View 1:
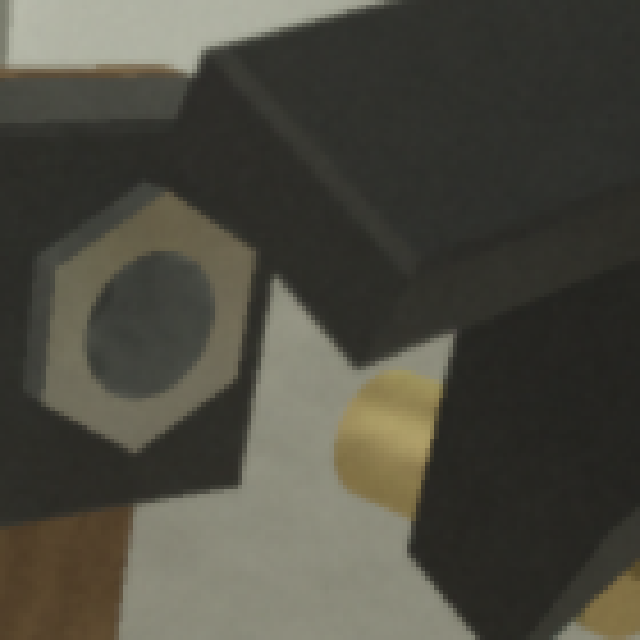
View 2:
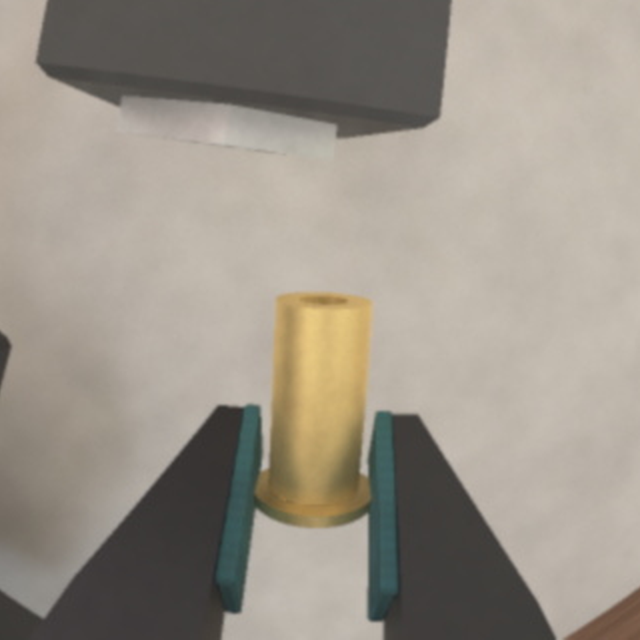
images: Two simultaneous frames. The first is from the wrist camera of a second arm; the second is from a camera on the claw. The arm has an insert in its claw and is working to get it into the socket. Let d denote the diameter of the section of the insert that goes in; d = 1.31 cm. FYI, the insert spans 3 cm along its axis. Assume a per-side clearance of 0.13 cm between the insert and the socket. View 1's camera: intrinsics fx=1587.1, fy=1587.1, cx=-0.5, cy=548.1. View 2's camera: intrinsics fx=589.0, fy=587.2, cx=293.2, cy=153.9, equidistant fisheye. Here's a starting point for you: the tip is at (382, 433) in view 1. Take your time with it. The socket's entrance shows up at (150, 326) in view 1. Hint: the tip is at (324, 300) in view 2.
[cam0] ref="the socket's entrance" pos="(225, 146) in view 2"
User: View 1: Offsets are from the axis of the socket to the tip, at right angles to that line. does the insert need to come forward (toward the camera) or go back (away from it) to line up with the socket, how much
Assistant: forward, 16.8 mm
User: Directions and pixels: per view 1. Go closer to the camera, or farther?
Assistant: Closer.
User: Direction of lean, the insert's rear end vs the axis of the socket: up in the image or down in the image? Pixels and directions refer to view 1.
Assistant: Up
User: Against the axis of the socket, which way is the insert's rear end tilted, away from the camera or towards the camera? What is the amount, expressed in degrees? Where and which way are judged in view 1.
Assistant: Away, 2°
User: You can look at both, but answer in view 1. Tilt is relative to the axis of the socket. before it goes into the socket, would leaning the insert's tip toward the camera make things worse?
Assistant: yes
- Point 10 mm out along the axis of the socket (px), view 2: (214, 228)
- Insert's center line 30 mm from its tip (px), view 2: (312, 494)
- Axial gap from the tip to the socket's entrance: 18.8 mm
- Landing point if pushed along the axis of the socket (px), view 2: (343, 162)
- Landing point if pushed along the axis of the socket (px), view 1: (265, 369)
